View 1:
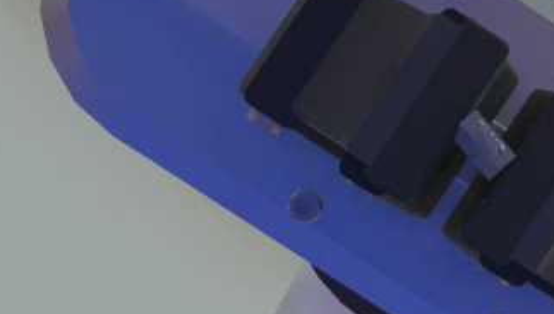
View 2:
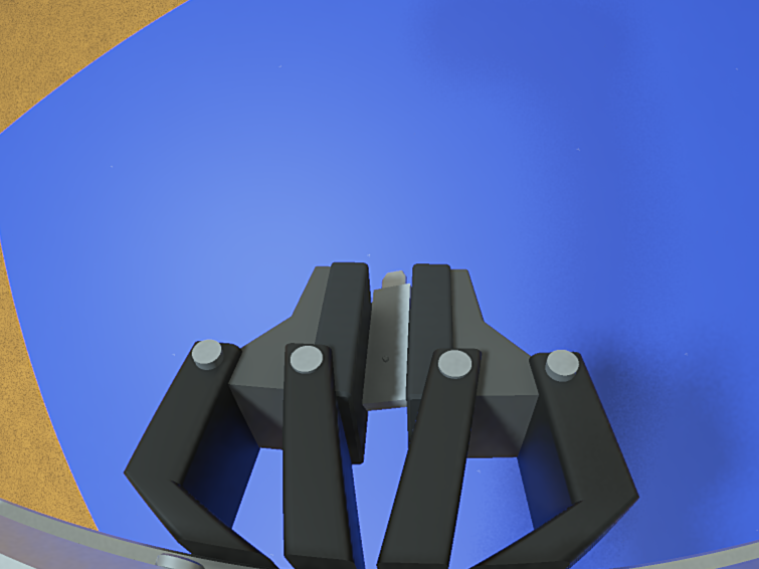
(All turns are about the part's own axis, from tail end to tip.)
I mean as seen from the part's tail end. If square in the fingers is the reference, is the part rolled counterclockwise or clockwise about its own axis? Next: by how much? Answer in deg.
Counterclockwise, 16°
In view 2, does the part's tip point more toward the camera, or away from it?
Away
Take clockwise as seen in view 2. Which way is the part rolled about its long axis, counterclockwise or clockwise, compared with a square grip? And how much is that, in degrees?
Counterclockwise, 16°
